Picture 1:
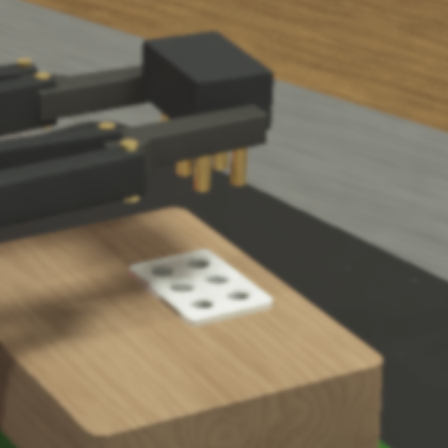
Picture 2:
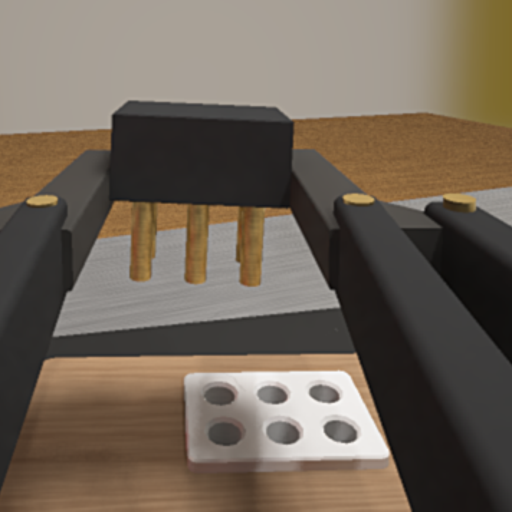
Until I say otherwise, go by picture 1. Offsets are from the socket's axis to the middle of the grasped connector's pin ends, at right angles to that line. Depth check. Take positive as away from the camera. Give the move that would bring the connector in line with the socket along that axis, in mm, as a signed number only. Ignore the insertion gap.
-20.6
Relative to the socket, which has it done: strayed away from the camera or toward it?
away
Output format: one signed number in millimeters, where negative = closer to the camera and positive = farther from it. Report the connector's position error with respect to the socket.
20.6
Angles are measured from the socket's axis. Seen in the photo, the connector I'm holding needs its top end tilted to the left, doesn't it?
Yes
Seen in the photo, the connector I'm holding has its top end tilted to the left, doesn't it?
No
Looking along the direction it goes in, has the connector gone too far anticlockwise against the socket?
No
